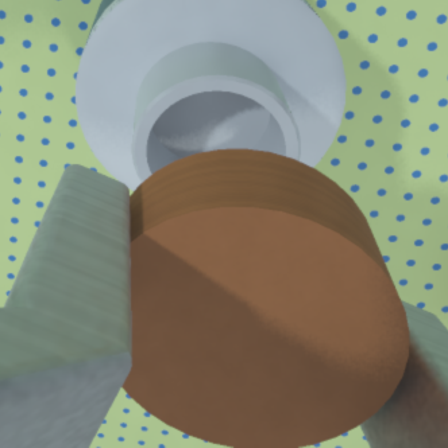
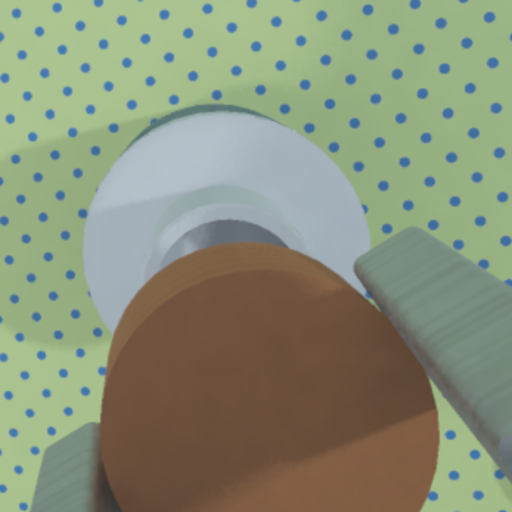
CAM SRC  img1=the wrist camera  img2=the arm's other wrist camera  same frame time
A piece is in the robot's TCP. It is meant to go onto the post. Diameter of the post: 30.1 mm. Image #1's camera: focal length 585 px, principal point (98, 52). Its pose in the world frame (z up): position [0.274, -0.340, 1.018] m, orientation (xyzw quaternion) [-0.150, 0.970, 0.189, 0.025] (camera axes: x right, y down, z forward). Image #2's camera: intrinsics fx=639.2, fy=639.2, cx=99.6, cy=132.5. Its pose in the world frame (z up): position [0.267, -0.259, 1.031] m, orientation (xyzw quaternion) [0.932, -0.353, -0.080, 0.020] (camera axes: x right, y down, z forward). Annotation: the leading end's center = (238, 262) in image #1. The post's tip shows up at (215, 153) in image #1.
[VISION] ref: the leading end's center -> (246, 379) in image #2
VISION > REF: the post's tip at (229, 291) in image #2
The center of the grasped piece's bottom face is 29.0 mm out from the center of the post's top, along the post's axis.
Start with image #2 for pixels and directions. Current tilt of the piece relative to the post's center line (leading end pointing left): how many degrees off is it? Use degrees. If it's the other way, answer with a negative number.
+4
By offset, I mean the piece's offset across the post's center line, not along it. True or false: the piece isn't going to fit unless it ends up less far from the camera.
True
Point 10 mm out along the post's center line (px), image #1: (220, 184)
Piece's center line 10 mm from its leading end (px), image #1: (242, 318)
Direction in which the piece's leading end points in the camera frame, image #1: [0.18, -0.32, 0.93]
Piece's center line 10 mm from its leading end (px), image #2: (261, 420)
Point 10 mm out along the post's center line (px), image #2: (234, 314)
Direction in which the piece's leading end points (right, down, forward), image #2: [0.07, -0.05, 1.00]
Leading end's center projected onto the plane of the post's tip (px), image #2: (230, 297)
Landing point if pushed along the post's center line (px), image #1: (219, 150)
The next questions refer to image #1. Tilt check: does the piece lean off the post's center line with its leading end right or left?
Right
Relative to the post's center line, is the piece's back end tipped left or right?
Left
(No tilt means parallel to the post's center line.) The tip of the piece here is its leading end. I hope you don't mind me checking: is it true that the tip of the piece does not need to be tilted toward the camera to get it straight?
No
